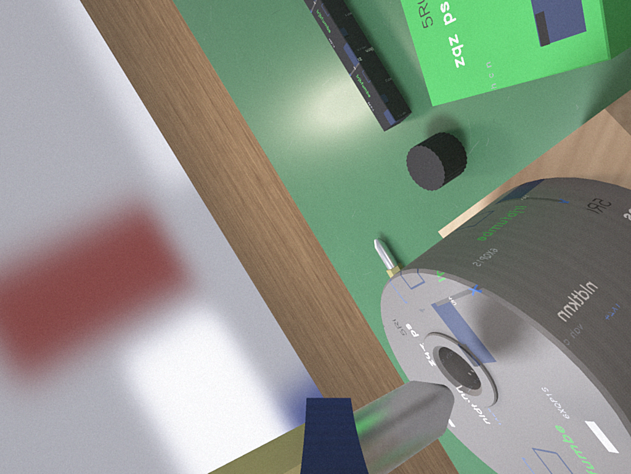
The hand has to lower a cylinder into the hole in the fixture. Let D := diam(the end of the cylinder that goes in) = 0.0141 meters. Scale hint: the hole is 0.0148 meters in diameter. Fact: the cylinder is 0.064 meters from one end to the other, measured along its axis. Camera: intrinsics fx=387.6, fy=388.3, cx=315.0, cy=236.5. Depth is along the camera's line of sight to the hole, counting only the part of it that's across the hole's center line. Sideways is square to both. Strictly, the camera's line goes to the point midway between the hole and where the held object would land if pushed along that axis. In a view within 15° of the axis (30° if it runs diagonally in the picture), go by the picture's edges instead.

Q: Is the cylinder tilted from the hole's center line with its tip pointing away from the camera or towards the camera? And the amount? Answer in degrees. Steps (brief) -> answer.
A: If it were straight, the cylinder would be seen about 67° from end-on
It's seen about 49° from end-on
Its tail end leans 67 - 49 = 18° towards the camera, so its tip points away from the camera
Answer: Away, 18 degrees

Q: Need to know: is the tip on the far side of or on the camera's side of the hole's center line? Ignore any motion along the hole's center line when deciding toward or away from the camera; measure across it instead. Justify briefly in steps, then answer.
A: Tip at [445, 395], hole at [456, 370]
Gap along the axis ≈ 11.4 mm
Pushed straight in, it lands at [472, 368]
Its miss has a component of 13.3 px towards the camera
Scale that way ≈ 1.6 px/mm
Offset = 13.3 / 1.6 = 8.3 mm
Answer: Camera's side
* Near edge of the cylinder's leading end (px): [451, 390]
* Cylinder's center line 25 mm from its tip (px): [374, 438]
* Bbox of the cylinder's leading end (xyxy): [436, 384, 454, 406]
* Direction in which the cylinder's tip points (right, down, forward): [0.83, -0.18, 0.53]
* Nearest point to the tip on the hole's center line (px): [430, 395]
